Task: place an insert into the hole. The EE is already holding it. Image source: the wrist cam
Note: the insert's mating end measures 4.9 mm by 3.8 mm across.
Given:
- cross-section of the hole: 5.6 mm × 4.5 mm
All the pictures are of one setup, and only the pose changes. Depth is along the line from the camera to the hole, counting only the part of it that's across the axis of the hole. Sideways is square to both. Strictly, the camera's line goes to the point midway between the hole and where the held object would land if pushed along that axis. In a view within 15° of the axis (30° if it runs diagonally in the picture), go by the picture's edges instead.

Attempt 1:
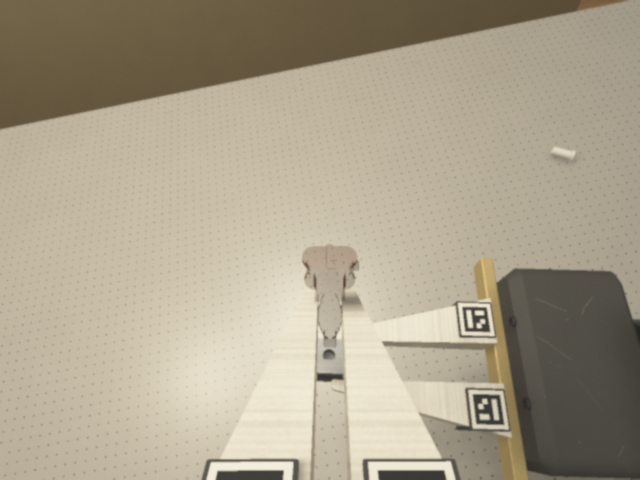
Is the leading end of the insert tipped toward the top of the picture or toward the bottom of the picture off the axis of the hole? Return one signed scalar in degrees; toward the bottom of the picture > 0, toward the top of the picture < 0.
11
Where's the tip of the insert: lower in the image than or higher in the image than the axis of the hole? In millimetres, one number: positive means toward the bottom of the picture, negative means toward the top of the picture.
-0.3
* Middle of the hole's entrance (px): (329, 355)
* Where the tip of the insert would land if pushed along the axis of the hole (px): (325, 354)
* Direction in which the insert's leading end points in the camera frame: [0.01, 0.59, 0.81]

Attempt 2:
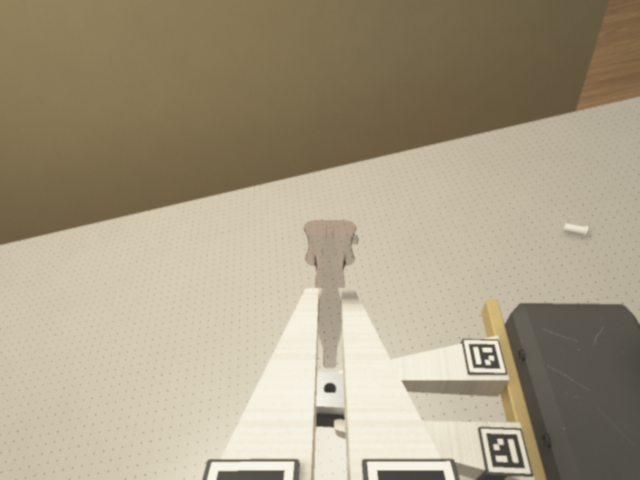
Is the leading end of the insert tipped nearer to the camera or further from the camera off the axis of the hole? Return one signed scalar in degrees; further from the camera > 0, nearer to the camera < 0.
-11
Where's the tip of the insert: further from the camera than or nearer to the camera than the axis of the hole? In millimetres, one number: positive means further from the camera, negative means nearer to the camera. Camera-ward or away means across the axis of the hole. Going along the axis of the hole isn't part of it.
-3.2
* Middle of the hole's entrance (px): (329, 388)
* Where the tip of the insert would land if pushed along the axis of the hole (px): (329, 396)
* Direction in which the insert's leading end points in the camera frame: [0.00, 0.81, 0.59]

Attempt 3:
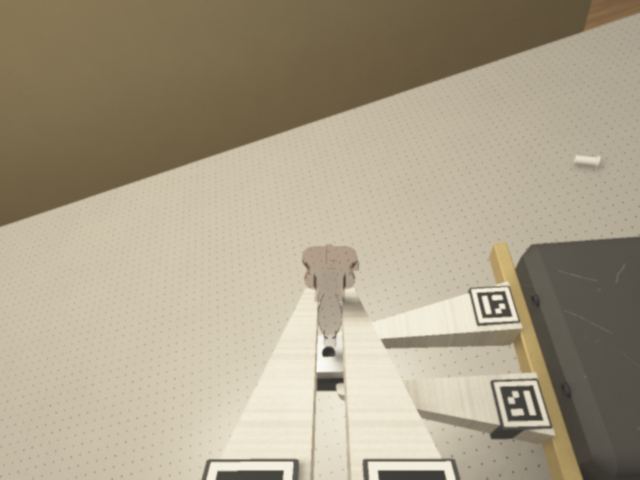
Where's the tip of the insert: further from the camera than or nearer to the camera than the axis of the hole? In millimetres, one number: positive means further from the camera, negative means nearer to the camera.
0.5
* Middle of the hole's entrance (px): (328, 352)
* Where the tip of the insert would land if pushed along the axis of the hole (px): (331, 351)
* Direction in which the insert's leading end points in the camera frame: [0.01, 0.59, 0.81]

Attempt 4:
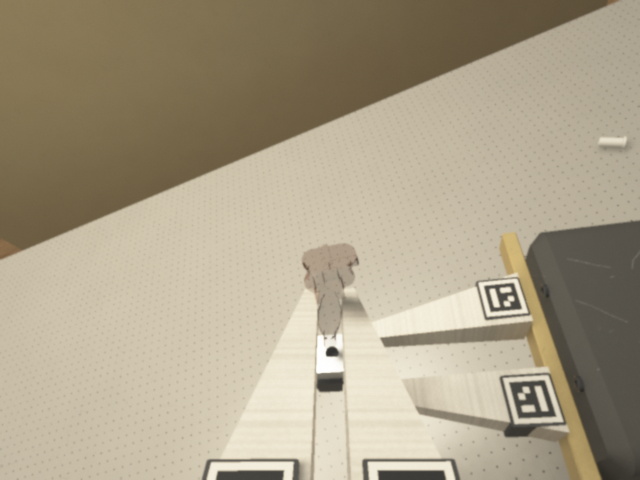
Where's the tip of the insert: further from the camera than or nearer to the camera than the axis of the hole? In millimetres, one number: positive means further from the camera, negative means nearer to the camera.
1.0
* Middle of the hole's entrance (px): (331, 352)
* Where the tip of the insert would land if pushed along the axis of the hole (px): (332, 350)
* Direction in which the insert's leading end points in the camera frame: [0.01, 0.59, 0.81]

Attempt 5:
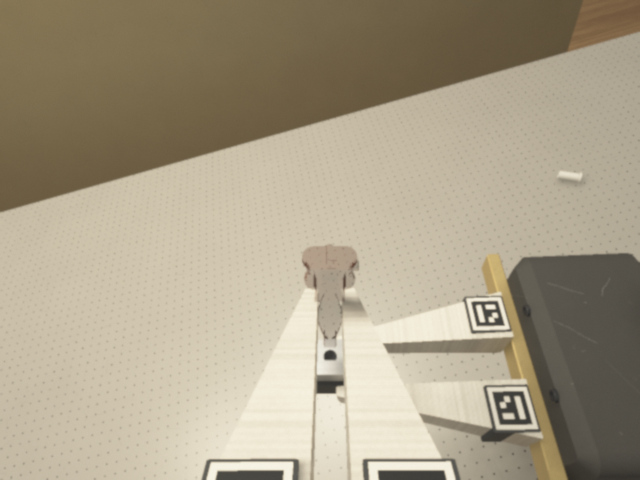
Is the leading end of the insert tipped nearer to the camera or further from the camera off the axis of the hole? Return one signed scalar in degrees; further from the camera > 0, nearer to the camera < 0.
0
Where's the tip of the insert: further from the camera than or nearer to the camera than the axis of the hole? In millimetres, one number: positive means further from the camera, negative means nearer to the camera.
0.0
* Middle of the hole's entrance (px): (330, 356)
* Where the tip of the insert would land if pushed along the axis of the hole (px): (330, 356)
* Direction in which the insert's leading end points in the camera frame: [0.01, 0.59, 0.81]

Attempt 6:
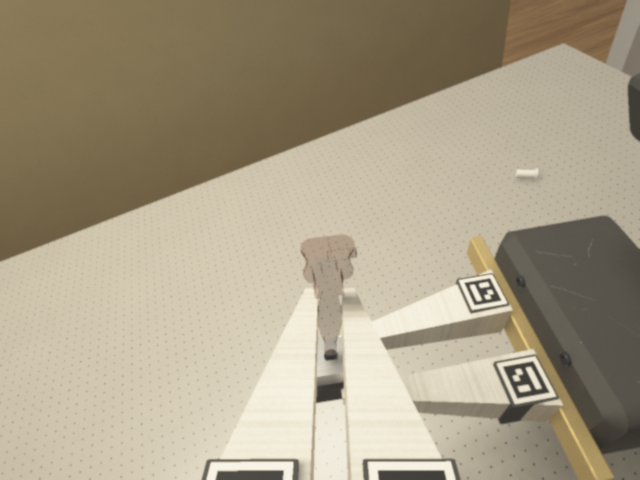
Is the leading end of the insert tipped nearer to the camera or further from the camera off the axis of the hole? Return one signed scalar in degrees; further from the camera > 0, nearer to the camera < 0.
0
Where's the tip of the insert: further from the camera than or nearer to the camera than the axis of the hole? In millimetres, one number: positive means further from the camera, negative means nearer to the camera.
0.0
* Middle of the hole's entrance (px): (331, 355)
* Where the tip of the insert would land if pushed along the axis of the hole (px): (330, 355)
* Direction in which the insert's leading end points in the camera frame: [0.02, 0.67, 0.74]

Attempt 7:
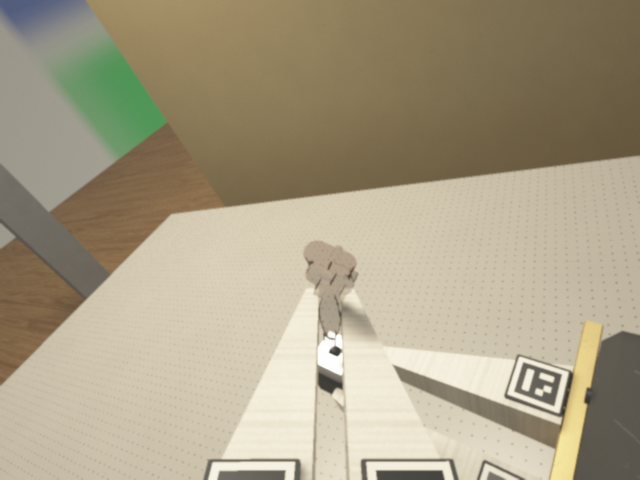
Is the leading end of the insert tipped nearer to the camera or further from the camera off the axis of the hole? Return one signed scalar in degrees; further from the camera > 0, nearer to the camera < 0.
16
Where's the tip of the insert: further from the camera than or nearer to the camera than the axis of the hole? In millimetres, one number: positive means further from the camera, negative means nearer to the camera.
-1.5
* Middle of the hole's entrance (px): (334, 351)
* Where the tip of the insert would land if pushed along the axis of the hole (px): (334, 355)
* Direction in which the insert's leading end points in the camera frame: [0.01, 0.59, 0.81]

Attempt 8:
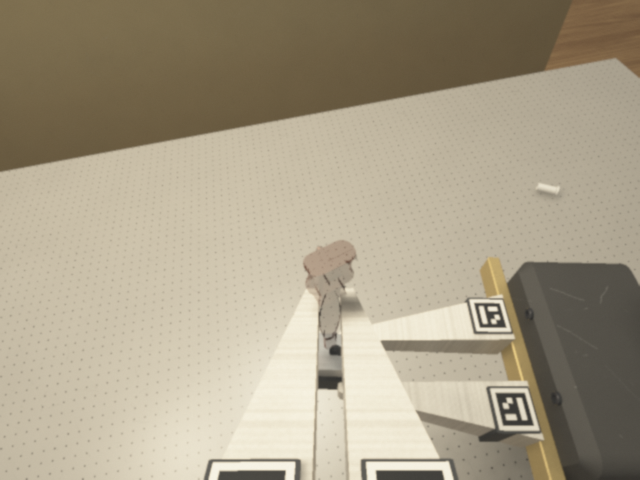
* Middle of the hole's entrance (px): (335, 351)
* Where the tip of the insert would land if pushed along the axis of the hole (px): (328, 350)
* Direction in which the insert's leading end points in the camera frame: [0.01, 0.59, 0.81]
